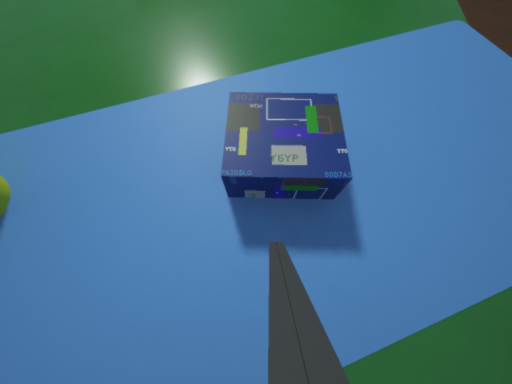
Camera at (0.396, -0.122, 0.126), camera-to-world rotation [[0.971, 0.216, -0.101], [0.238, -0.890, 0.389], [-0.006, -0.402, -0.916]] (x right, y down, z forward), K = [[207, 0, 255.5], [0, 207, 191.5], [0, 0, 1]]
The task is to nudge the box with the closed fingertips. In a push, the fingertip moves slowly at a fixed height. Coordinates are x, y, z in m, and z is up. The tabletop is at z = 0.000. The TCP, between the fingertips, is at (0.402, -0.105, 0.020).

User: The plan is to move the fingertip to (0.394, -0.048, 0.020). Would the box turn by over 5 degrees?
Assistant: No

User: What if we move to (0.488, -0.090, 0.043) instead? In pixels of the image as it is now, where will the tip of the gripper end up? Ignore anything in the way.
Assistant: (509, 256)

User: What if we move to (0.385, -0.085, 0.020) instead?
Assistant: (252, 205)

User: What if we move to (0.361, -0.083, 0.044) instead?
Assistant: (201, 172)
